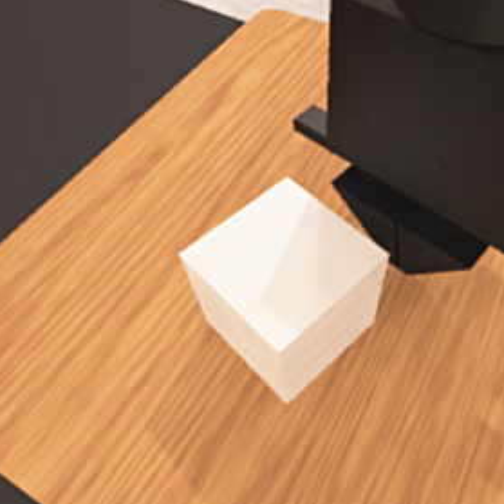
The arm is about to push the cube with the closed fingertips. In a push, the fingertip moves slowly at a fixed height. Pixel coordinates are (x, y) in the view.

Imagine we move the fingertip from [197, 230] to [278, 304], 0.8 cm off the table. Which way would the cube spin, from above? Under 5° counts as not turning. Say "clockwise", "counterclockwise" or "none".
none
